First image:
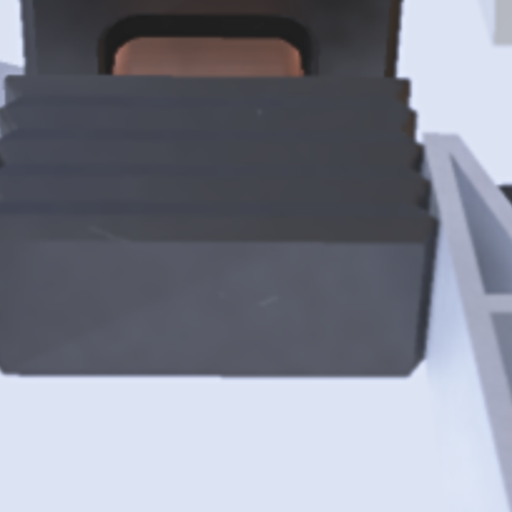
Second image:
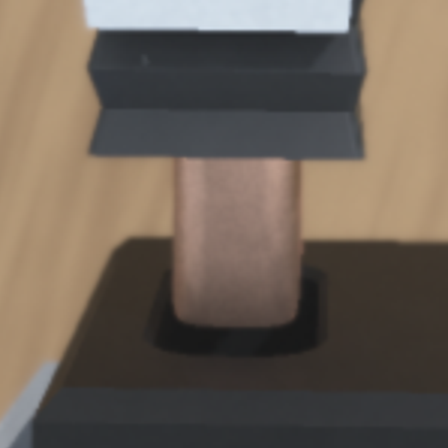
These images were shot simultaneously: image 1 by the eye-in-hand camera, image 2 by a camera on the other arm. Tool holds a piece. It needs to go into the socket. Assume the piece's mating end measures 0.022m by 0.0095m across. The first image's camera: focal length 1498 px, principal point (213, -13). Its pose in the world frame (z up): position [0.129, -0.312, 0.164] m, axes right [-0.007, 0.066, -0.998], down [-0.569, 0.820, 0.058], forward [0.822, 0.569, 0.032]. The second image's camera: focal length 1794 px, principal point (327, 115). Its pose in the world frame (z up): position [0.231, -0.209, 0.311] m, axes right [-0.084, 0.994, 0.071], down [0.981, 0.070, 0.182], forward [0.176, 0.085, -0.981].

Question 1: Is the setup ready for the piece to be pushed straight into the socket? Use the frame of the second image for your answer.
Yes. It's lined up and straight, so guide it straight in.
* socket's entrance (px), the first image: (208, 63)
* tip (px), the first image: (208, 69)
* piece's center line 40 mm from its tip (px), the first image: (206, 300)
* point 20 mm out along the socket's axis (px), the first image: (207, 164)
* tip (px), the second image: (240, 287)
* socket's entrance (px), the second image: (240, 304)
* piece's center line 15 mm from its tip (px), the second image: (241, 103)
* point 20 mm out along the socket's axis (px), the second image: (242, 57)
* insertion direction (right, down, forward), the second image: [-0.01, 0.98, 0.18]
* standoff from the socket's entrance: 1.4 mm
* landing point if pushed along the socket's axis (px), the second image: (240, 304)
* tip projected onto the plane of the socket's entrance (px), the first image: (208, 63)

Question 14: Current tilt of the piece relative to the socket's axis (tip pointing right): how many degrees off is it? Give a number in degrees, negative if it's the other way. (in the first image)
0
